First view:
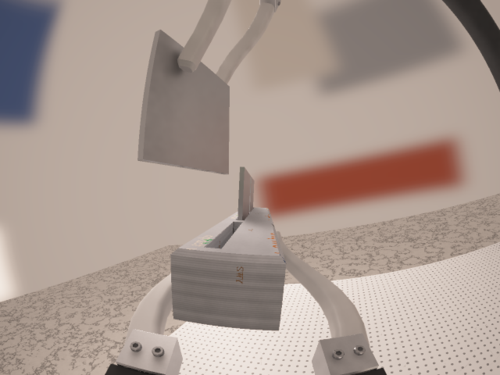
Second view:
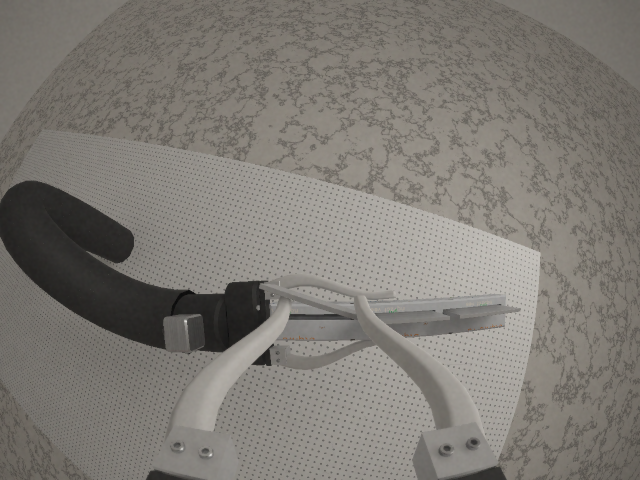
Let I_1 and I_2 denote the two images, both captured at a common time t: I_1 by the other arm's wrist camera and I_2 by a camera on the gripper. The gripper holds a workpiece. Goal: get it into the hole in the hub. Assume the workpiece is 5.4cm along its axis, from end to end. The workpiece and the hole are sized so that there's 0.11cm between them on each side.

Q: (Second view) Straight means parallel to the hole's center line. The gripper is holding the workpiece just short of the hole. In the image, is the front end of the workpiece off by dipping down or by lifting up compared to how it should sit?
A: down
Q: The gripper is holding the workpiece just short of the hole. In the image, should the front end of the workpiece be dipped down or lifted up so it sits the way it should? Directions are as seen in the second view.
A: up
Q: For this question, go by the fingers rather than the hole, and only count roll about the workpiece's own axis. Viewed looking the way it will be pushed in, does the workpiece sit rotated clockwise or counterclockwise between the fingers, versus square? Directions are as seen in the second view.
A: clockwise
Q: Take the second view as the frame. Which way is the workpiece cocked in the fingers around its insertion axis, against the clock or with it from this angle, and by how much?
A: With the clock, 18°
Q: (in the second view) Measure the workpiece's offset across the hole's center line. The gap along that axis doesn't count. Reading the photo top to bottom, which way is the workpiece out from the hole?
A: Toward the top
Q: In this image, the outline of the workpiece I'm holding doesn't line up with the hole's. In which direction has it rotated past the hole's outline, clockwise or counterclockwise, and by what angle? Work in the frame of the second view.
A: Clockwise, 18°.
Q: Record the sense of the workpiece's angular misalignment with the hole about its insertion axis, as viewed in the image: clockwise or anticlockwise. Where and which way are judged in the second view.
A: clockwise
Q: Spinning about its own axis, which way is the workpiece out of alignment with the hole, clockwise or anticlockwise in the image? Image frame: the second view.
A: It's out clockwise.
